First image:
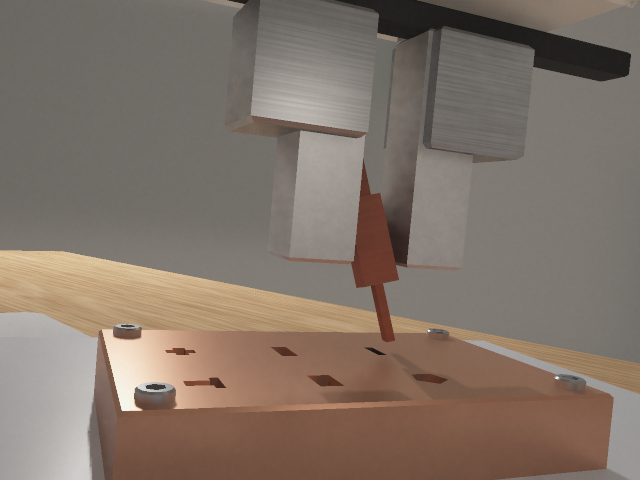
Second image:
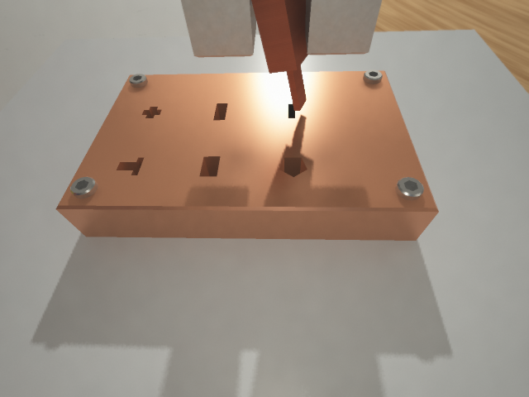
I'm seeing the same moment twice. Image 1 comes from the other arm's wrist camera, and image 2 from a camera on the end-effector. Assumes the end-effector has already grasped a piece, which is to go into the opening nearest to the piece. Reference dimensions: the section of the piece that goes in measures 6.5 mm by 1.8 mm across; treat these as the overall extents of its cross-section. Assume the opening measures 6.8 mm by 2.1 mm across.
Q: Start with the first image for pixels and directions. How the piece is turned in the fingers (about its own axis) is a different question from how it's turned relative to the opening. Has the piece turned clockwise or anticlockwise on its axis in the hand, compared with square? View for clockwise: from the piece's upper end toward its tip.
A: clockwise
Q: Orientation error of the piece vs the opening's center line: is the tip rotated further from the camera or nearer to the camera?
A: nearer
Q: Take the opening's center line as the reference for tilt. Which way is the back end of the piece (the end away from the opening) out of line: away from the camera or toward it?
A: Away from the camera
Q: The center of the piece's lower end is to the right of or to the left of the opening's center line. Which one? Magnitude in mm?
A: right, 2.7 mm
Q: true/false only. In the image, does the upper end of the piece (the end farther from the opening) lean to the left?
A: true
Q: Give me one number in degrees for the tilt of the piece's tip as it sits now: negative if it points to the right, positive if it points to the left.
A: -17°
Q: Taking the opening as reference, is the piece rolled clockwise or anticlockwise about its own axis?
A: clockwise
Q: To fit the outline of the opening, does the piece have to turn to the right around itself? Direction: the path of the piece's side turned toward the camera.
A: yes
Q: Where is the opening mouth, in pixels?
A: (375, 351)
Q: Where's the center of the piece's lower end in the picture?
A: (388, 340)
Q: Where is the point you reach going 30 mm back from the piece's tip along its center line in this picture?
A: (360, 207)
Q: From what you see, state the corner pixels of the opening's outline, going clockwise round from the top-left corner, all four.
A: (364, 347), (372, 347), (386, 354), (378, 354)
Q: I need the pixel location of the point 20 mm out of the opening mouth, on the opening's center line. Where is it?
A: (383, 260)
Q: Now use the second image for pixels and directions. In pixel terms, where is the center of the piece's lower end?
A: (300, 105)
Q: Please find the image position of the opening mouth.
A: (291, 110)
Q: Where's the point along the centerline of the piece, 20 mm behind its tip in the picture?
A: (286, 28)
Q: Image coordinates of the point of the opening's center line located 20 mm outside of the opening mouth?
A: (294, 41)
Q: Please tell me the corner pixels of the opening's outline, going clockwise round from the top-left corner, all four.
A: (287, 103), (294, 103), (295, 118), (288, 118)
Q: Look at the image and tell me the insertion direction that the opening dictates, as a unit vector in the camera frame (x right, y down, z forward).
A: [0.04, 0.59, 0.81]
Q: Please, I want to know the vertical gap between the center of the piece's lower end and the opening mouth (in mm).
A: 2.6 mm
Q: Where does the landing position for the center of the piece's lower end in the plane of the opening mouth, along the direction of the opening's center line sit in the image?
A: (300, 113)
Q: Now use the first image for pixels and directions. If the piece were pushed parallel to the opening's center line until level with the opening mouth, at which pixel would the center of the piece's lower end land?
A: (387, 352)
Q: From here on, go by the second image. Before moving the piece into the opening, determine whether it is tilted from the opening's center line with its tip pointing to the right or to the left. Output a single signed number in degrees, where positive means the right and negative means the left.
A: +14
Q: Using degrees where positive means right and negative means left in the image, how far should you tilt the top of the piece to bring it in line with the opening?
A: 14°
